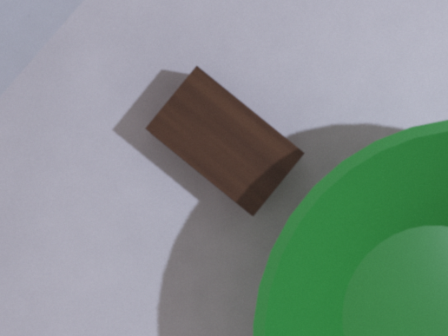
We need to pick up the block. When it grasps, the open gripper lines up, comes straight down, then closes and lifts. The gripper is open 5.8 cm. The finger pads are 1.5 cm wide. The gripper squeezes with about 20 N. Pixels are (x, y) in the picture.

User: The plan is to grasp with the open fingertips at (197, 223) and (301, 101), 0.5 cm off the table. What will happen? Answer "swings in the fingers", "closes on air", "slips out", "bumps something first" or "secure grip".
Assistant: secure grip
